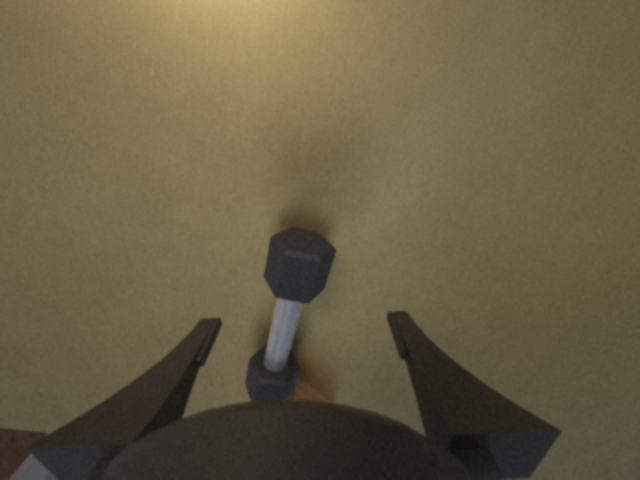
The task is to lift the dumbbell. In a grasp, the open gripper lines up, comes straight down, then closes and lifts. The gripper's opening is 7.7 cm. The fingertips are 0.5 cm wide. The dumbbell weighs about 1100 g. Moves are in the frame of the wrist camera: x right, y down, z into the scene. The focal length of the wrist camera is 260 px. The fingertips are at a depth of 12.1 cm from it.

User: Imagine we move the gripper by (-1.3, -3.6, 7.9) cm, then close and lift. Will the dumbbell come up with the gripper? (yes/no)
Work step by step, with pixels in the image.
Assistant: Open fingertips: (244, 242) and (344, 238)
Their height above the table: 3.1 cm
Way in: clear.
The fingers overlap it by 1.5 cm from their tips.
They meet a corner or a slope.
That's too steep for friction to hold.
Answer: no

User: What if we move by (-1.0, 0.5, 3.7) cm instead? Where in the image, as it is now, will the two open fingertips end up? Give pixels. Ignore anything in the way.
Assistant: (229, 309) and (355, 304)

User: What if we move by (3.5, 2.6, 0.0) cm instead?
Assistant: (295, 375) and (461, 369)

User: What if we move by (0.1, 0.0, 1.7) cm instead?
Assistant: (236, 310) and (380, 305)

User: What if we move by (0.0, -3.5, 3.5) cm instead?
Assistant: (243, 243) and (371, 238)
